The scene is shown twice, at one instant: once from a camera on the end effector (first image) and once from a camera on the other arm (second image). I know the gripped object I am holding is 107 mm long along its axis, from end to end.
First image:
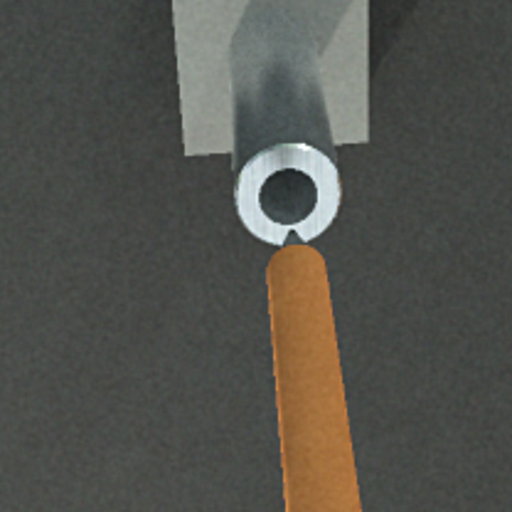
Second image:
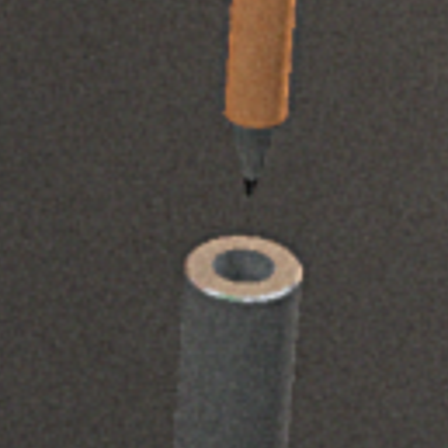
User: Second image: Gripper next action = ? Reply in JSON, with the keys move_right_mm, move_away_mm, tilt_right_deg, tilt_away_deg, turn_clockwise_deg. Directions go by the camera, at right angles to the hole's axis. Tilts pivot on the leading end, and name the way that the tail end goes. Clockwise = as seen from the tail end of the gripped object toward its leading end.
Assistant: {"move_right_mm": -0.1, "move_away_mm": -0.2, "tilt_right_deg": 0, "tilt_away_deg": 0, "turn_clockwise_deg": 0}
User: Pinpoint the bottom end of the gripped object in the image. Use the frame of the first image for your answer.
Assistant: (291, 231)
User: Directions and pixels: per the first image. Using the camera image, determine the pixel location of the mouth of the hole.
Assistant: (288, 197)
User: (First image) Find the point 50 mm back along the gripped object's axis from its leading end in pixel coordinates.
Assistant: (314, 433)
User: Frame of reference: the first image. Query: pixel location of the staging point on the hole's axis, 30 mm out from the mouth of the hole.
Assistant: (299, 298)
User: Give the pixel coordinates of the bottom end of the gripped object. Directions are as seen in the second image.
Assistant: (249, 195)
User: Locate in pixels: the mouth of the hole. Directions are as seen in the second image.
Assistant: (243, 265)
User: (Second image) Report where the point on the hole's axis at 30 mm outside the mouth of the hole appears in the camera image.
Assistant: (258, 58)
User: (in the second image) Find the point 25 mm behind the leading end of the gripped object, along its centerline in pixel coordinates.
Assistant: (262, 18)
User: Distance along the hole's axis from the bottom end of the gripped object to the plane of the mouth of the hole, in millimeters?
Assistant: 10 mm
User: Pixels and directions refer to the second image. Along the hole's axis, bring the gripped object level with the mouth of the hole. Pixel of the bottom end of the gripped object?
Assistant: (244, 265)
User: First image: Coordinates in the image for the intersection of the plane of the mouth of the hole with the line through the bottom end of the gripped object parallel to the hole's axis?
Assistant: (288, 198)
